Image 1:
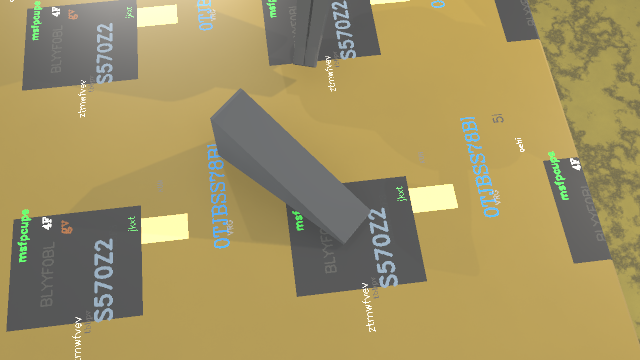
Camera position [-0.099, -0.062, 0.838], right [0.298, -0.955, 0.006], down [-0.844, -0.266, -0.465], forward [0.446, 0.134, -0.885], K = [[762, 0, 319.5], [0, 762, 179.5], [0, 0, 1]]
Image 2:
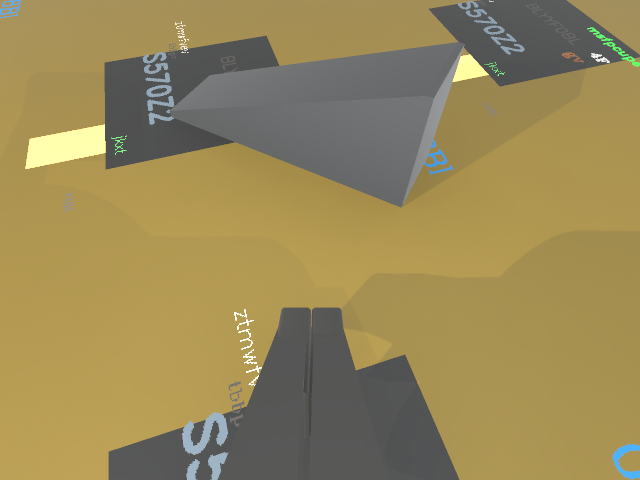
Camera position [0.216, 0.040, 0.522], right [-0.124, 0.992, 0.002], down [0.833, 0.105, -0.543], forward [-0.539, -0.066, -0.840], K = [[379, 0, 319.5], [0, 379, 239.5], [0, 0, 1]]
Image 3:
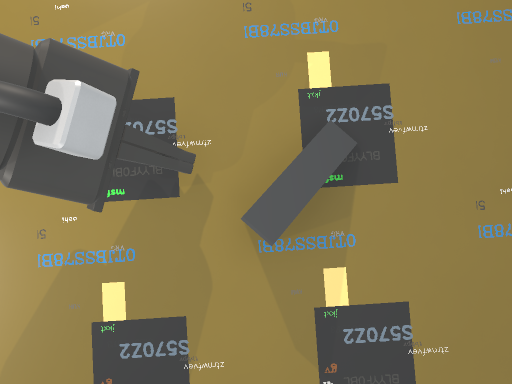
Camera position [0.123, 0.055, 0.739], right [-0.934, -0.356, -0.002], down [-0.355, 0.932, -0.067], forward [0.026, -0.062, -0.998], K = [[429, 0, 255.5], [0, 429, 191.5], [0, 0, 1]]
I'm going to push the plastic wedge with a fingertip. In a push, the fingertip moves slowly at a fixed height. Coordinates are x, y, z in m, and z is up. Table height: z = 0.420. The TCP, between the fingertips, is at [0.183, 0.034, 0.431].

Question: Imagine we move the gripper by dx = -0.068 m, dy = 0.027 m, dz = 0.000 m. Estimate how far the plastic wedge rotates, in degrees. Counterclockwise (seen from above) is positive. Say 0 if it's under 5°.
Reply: 23

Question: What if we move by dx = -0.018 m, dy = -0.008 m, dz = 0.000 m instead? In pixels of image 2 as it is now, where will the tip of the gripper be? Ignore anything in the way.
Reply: [291, 258]

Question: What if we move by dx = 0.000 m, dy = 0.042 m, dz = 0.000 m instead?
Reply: [482, 346]

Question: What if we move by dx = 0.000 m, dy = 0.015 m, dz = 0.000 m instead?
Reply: [370, 332]
